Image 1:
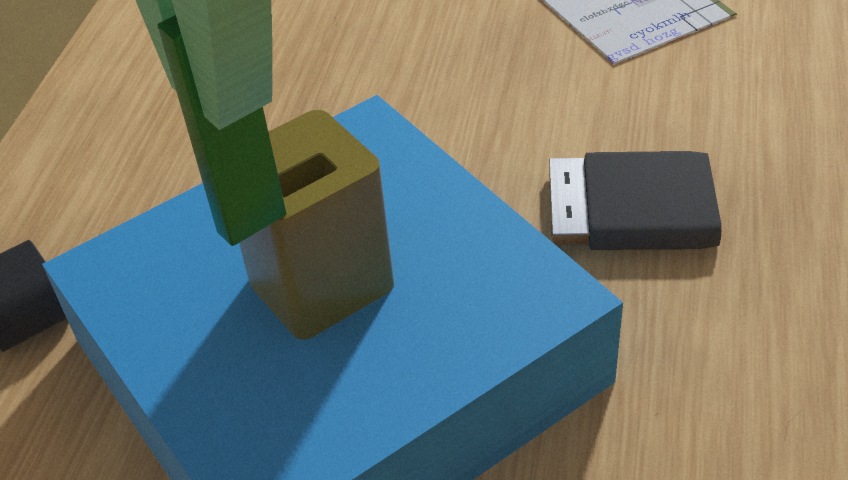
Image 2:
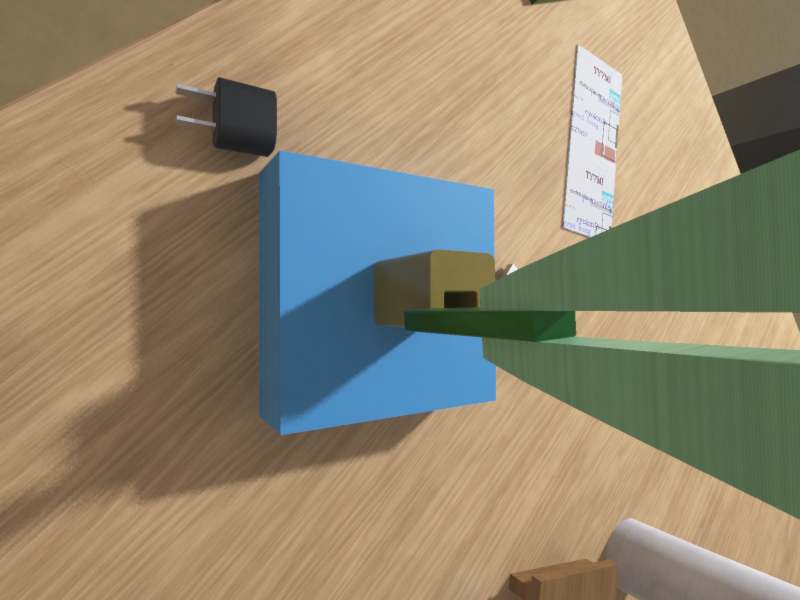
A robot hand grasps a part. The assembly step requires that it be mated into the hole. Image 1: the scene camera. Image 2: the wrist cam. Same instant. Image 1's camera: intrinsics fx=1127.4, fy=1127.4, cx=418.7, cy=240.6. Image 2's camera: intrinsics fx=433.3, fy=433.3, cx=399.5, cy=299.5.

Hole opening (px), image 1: [301, 174]
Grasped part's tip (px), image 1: [251, 221]
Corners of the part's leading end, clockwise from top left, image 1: [215, 230], [270, 197], [288, 213], [232, 247]
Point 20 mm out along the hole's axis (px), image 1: [289, 109]
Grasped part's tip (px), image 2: [422, 319]
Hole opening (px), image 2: [461, 301]
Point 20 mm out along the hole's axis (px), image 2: [499, 300]
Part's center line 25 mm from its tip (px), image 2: [469, 321]
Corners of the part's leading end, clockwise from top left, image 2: [403, 310], [440, 307], [441, 327], [404, 331]
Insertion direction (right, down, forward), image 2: [-0.52, 0.02, 0.85]
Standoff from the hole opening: 0 mm
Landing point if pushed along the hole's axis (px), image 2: [422, 319]
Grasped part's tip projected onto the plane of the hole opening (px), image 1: [251, 222]
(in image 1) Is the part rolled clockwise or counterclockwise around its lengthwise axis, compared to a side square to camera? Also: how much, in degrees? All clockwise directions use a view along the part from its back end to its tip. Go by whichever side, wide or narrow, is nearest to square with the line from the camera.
23° counterclockwise
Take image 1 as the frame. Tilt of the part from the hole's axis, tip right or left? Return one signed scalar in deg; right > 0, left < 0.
0
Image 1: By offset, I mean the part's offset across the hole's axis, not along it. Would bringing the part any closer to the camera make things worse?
Yes
